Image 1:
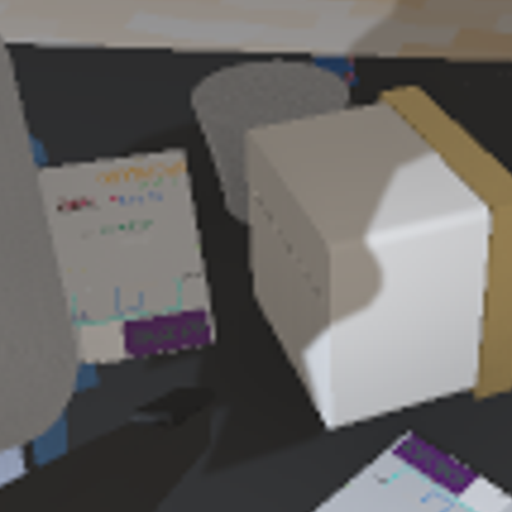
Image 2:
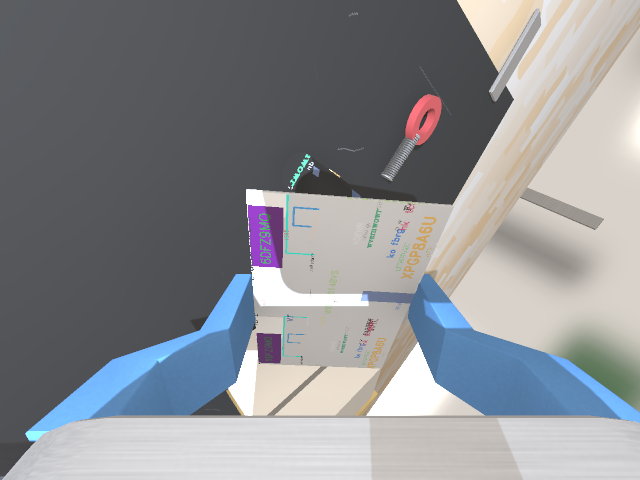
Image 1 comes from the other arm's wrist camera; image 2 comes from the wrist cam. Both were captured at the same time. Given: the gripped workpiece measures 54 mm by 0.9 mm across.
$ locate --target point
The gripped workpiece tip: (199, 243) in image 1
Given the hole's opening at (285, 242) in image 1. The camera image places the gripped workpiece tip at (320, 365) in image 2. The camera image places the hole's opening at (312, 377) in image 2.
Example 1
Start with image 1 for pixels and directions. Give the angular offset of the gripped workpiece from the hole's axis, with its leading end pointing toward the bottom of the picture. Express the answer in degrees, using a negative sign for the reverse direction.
4

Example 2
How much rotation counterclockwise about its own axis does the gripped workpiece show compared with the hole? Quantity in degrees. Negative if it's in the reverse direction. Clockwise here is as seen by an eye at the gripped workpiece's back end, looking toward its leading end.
-42

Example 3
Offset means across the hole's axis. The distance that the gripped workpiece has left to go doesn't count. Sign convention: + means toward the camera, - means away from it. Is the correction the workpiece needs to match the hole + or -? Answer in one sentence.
The correction is -.

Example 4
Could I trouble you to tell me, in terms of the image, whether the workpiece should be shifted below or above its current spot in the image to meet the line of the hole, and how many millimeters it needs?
Below, 5.0 mm

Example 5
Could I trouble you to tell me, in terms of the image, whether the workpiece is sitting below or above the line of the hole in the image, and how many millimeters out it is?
Above, 5.0 mm

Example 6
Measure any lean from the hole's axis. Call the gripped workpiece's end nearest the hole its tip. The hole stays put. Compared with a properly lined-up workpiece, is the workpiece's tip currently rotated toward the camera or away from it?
The tip is rotated 5° toward the camera.

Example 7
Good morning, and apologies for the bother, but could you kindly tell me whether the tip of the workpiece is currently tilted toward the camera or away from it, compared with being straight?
Toward

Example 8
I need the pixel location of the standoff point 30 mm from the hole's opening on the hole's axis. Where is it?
(181, 267)

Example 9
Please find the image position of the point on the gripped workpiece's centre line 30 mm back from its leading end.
(87, 261)

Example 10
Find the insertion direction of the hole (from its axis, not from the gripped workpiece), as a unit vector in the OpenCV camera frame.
[0.94, -0.20, 0.29]

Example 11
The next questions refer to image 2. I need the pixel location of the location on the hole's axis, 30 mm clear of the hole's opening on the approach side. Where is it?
(311, 350)

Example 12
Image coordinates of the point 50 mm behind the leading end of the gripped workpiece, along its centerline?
(334, 290)

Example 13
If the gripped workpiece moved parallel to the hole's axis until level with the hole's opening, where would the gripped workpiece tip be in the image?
(320, 386)

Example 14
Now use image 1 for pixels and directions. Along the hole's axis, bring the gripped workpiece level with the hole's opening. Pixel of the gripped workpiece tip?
(284, 224)

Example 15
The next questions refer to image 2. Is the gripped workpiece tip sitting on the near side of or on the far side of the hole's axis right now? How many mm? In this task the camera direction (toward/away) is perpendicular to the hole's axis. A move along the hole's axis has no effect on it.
Near side, 4.5 mm

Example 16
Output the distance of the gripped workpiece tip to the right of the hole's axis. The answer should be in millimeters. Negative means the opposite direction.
4.1

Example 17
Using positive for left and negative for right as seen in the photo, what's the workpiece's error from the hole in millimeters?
-4.1 mm
